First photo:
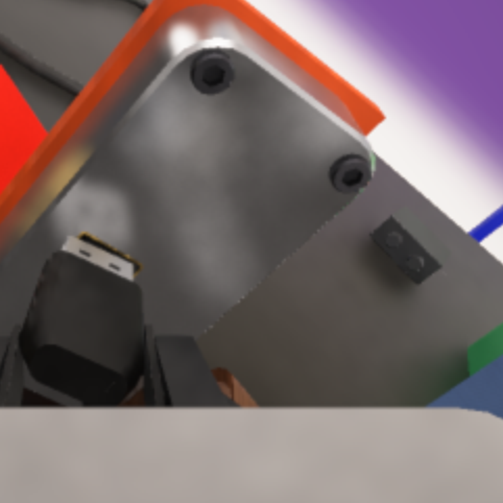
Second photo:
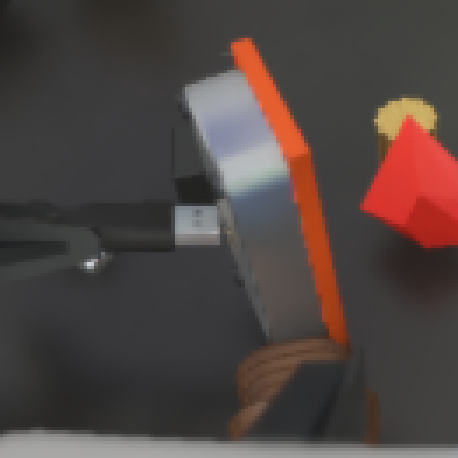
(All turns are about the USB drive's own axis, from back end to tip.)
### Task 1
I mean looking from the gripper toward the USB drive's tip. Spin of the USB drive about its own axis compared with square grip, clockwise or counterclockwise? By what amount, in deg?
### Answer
25° clockwise
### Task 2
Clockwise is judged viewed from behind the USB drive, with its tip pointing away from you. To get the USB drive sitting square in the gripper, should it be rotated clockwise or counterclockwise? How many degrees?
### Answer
25° counterclockwise
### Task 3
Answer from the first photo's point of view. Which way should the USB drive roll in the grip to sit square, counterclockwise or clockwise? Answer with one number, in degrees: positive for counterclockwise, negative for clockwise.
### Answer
+25
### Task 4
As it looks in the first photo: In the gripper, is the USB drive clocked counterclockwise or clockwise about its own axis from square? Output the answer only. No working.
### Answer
clockwise
